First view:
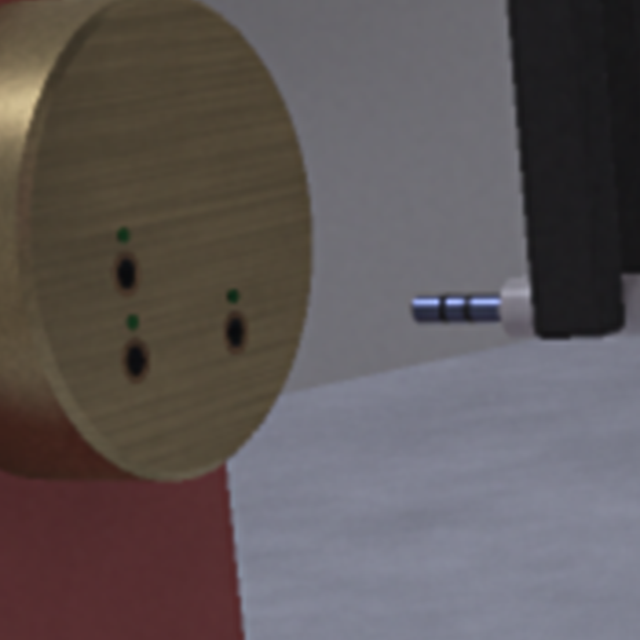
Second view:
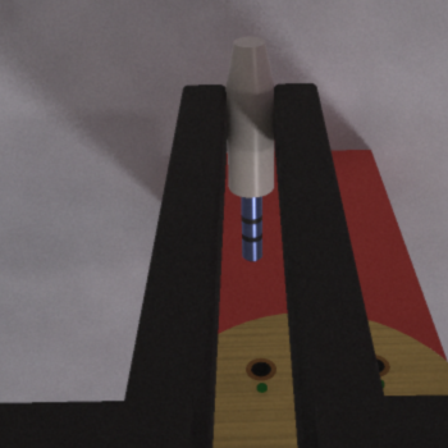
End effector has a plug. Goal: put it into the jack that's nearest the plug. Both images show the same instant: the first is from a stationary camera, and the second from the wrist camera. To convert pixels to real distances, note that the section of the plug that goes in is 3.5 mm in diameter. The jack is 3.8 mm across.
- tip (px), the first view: (416, 309)
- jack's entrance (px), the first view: (235, 332)
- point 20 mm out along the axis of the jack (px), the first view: (368, 330)
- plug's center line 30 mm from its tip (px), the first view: (631, 305)
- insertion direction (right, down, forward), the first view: [-0.89, 0.03, 0.45]
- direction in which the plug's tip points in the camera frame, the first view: [-0.89, 0.03, 0.45]
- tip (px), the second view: (252, 257)
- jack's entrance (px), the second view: (261, 369)
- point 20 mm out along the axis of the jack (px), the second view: (260, 279)
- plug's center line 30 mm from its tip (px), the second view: (250, 96)
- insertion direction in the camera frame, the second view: [0.01, 0.94, 0.35]
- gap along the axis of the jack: 26.3 mm
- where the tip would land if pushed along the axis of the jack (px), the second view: (254, 378)
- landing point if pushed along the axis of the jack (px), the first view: (239, 313)

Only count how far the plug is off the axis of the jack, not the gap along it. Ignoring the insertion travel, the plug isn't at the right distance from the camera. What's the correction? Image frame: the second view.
Move it farther from the camera.

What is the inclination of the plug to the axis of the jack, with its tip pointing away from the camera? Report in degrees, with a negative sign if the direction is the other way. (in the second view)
-0.1
